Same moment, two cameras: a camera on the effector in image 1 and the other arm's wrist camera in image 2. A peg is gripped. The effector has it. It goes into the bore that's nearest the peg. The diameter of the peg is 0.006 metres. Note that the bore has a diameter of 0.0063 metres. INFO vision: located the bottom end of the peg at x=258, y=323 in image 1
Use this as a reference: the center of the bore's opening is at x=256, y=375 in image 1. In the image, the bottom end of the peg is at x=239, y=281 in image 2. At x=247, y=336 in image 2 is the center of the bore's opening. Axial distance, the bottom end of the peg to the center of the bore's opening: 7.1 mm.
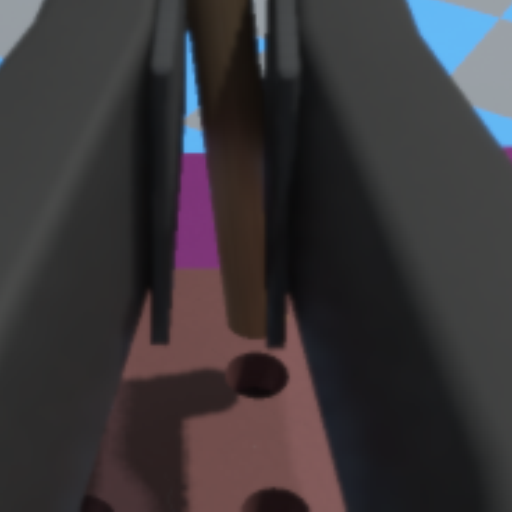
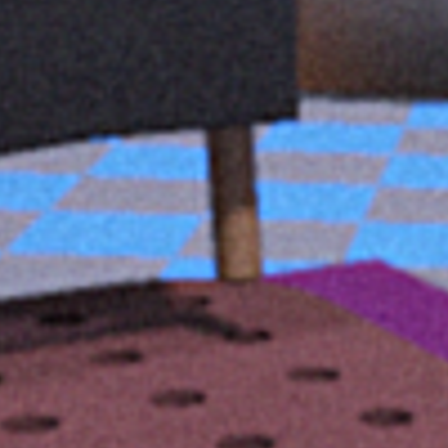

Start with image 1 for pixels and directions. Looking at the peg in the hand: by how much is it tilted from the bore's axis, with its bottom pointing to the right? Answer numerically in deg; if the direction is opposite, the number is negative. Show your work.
Bottom at x=258, y=323
30 mm back along its center line: x=225, y=53
If it were straight, that would be at x=269, y=52
The difference has a component of 43.7 px to the left
At about 11.39 px/mm, that's 43.7 / 11.39 = 3.8 mm
Its upper end leans asin(3.8 / 30) = 7° that way, so its bottom points to the right
Answer: +7
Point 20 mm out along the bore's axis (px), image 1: x=263, y=207
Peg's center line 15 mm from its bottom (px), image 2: x=230, y=156
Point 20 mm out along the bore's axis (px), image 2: x=244, y=176
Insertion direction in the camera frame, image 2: [-0.04, 0.94, 0.33]
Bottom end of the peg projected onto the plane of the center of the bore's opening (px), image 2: x=240, y=337
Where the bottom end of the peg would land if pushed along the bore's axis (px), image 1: x=255, y=381
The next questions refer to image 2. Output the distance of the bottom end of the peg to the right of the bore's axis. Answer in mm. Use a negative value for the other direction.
-0.8
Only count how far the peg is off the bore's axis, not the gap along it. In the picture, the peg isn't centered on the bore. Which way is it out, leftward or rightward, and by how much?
Leftward, 0.8 mm
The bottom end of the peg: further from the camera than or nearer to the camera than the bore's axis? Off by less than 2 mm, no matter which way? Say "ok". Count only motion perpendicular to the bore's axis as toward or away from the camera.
ok
